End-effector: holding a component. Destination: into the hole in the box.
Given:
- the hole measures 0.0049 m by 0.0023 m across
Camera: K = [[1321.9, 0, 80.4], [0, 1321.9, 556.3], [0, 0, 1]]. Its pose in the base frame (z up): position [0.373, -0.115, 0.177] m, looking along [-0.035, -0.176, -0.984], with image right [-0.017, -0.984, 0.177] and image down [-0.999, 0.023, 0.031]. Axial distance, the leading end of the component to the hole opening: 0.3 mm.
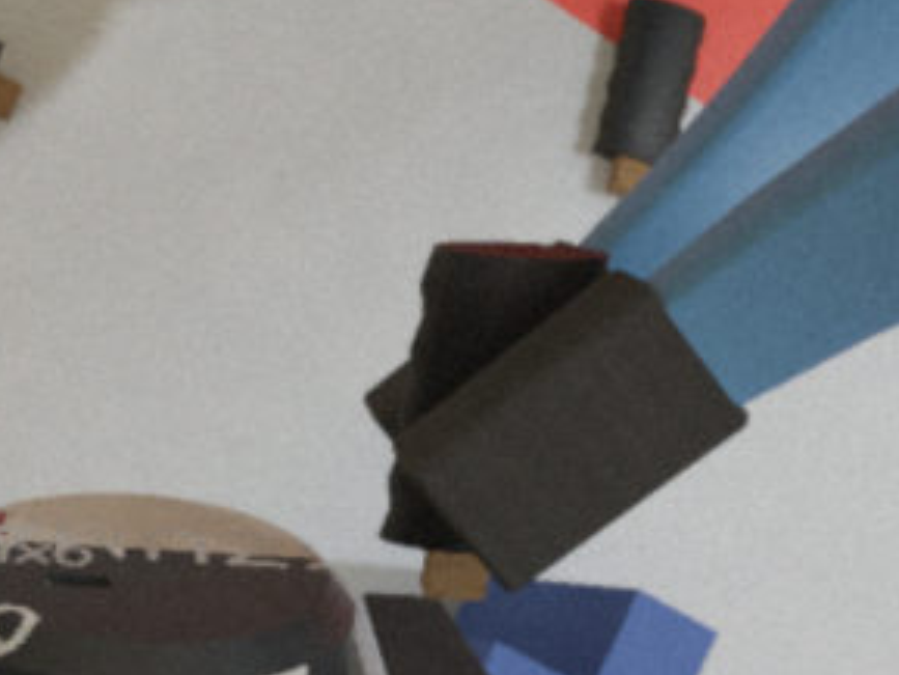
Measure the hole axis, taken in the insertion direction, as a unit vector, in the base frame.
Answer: [-0.94, 0.00, -0.35]
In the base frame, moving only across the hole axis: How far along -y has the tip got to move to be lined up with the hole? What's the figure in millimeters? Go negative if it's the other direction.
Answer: -29.2
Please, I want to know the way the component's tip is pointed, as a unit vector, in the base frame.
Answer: [-0.88, -0.03, -0.47]
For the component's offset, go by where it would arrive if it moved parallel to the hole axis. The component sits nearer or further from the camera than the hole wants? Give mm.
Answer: Further, 5.1 mm.
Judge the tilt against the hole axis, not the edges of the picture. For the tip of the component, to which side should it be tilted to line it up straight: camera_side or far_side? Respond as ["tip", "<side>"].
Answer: ["tip", "camera_side"]
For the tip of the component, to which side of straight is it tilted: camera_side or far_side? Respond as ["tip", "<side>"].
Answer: ["tip", "far_side"]
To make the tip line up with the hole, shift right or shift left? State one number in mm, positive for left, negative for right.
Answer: 29.2
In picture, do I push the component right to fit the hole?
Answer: No
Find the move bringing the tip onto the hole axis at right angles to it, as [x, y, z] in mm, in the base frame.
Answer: [1.8, 29.2, -4.7]
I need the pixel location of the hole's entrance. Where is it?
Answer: (78, 580)
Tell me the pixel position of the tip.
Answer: (451, 592)
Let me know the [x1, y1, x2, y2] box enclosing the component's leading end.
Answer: [418, 584, 483, 601]
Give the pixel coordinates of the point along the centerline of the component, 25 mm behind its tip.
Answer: (513, 288)
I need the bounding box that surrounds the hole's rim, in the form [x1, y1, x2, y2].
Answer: [47, 572, 110, 587]
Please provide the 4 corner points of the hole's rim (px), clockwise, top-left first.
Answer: (48, 572), (110, 576), (109, 587), (47, 584)
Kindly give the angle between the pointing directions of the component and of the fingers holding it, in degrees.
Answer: 46 deg
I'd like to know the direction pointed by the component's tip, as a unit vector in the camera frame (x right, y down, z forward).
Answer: [-0.04, 0.87, 0.49]
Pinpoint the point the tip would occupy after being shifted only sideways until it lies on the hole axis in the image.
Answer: (79, 576)
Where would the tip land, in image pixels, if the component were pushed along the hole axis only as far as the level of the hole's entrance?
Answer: (450, 596)
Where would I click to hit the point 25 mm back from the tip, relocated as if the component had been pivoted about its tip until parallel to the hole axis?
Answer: (503, 277)
